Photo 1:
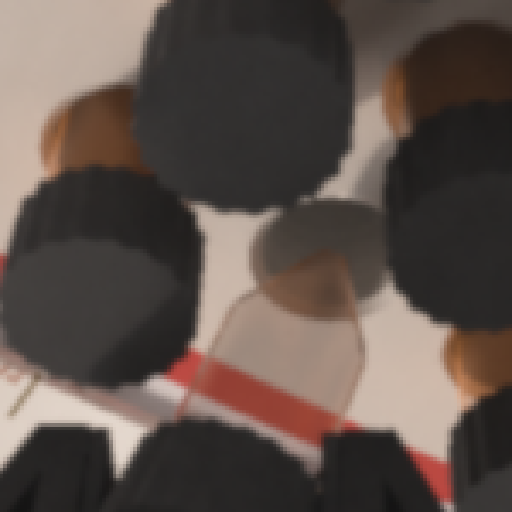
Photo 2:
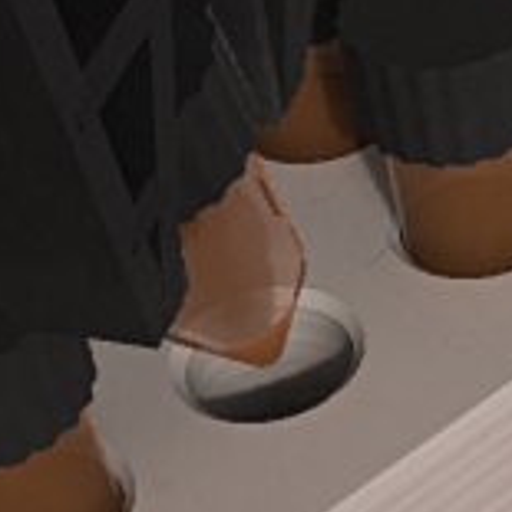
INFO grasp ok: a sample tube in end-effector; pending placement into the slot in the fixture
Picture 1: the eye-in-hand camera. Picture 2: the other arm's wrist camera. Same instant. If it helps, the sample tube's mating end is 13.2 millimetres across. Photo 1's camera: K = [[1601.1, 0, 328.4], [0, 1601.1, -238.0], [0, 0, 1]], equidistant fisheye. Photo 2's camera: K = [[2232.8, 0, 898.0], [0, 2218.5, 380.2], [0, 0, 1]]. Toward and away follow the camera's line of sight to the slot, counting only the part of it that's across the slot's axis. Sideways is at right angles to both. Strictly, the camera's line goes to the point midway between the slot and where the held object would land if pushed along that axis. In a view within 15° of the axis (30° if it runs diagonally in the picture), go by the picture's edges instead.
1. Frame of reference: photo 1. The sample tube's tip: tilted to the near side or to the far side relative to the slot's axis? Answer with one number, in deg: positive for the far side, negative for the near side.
0

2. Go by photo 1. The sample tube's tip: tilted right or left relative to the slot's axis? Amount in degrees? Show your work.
Tip at (330, 263)
30 mm back along its center line: (230, 485)
If it were straight, that would be at (330, 494)
The difference has a component of 100.6 px left
At about 12.46 px/mm, that's 100.6 / 12.46 = 8.1 mm
Its back end leans asin(8.1 / 30) = 16° that way, so its tip points right
Answer: 16 deg right
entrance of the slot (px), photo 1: (332, 260)
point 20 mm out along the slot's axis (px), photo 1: (332, 405)
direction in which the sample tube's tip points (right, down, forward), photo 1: [0.27, -0.36, 0.89]
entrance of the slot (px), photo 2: (267, 353)
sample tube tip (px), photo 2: (263, 349)
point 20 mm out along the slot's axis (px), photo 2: (214, 169)
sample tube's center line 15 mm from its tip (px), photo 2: (208, 254)
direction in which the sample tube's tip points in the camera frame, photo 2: [0.03, 0.47, 0.88]
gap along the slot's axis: 0.6 mm
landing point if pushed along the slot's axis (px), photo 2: (265, 354)
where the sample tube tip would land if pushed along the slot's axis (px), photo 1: (330, 259)
